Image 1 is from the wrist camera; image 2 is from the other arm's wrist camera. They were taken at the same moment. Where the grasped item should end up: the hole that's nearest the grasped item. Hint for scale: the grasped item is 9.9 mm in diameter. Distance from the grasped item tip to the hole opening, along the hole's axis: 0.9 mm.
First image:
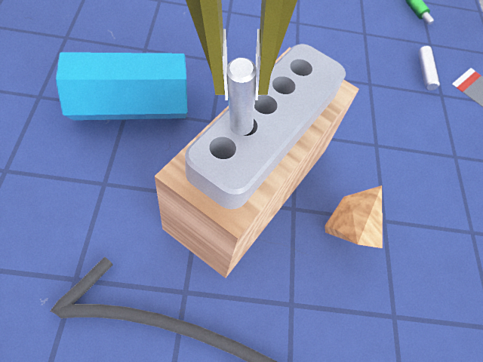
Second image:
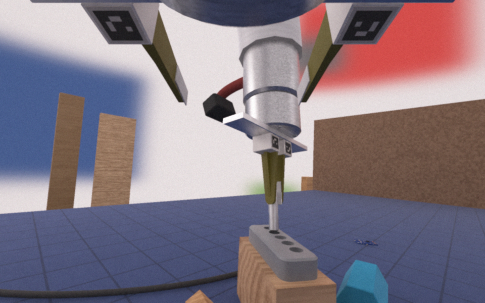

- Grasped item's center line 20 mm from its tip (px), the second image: (273, 210)
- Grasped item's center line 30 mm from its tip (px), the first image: (241, 84)
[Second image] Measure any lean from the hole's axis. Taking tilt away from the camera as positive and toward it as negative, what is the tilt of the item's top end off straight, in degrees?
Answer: +10°
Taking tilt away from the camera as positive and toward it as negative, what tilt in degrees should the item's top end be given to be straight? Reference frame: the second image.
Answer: -10°
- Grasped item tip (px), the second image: (274, 230)
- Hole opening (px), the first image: (244, 125)
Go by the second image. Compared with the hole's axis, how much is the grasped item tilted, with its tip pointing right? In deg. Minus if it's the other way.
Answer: 4
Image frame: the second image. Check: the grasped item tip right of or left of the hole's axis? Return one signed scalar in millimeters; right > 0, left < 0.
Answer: -0.4
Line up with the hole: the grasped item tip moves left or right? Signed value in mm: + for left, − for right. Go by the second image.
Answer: -0.4
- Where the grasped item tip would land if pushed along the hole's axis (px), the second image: (273, 231)
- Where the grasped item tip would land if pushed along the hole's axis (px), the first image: (241, 127)
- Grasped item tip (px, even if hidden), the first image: (241, 126)
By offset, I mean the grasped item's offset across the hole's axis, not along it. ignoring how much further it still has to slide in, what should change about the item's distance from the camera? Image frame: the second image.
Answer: make it closer
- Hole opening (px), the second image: (274, 232)
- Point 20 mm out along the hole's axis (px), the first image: (251, 93)
